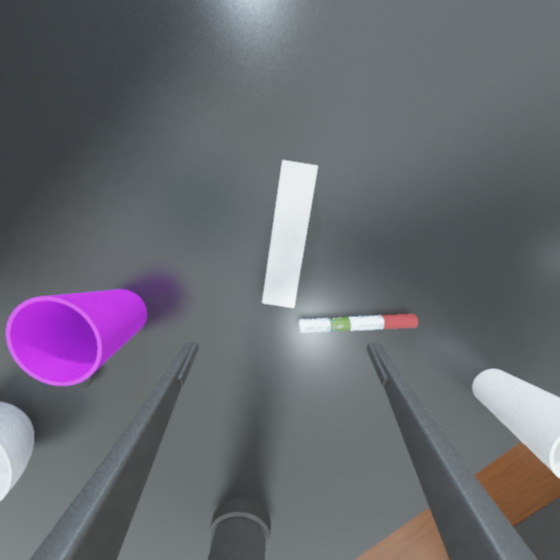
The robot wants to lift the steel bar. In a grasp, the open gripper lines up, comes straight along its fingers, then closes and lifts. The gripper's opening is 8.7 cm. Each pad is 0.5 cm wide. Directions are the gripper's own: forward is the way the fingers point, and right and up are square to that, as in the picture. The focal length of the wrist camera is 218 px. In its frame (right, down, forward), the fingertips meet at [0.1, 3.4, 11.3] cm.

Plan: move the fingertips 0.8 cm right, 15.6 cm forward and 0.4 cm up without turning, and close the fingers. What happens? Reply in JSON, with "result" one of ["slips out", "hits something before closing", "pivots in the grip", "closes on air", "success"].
{"result": "success"}

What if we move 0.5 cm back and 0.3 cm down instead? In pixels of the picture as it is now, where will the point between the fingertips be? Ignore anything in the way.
[282, 357]

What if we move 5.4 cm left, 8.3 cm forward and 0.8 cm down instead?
[219, 279]

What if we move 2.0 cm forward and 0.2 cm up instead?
[282, 317]

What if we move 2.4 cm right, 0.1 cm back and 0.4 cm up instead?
[329, 340]

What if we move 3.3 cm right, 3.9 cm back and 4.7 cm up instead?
[413, 327]

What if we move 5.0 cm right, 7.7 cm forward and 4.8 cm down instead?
[335, 319]

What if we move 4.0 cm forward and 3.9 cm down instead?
[282, 341]

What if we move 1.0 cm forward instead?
[282, 332]
